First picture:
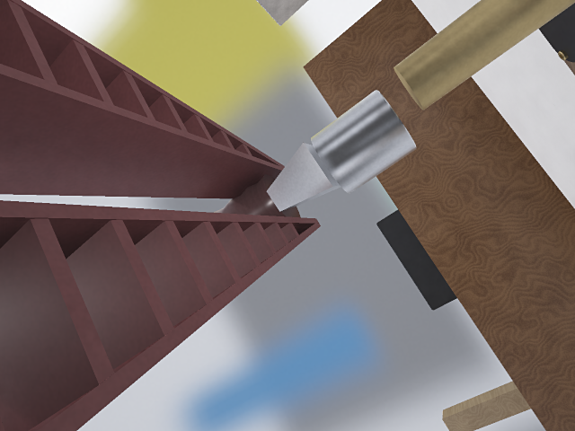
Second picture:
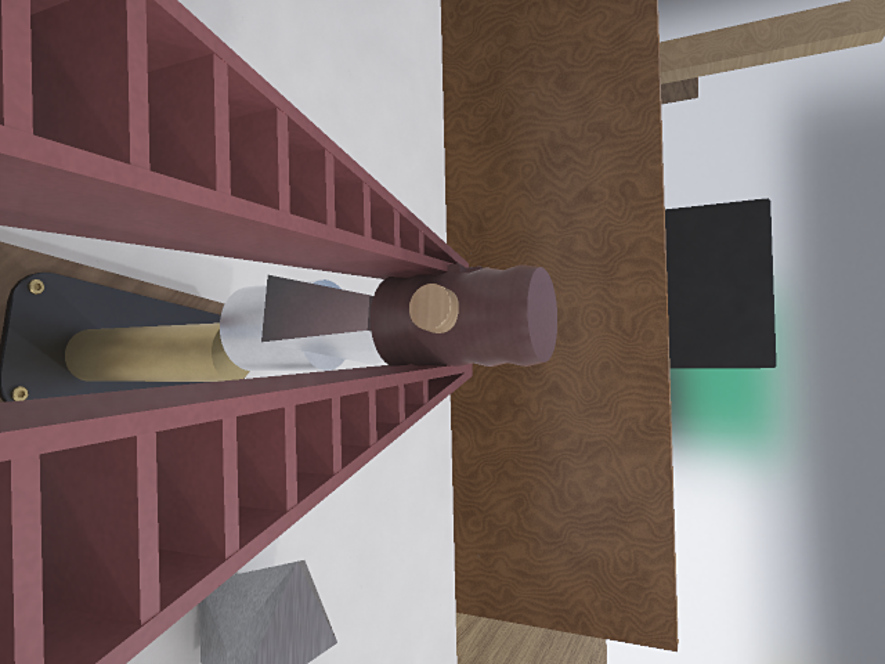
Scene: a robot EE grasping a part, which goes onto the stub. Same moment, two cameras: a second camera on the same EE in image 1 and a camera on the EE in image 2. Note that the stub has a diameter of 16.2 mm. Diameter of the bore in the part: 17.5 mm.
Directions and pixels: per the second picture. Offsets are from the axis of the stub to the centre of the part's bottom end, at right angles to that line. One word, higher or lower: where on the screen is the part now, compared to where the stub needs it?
higher
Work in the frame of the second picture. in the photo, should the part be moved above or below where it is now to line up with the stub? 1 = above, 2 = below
2
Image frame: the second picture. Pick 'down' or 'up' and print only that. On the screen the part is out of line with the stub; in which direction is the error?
up
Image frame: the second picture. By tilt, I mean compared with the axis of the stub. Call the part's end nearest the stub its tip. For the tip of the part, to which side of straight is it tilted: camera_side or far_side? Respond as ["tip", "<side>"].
["tip", "far_side"]
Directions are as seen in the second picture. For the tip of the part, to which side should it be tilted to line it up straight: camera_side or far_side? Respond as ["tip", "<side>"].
["tip", "camera_side"]
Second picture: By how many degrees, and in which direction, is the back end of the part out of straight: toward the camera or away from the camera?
3°, toward the camera
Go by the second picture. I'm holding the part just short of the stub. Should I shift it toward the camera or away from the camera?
I should shift it away from the camera.
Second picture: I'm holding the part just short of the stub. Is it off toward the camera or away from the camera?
It's off toward the camera.
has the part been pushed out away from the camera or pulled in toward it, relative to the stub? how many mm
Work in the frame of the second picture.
pulled in toward the camera, 1.6 mm
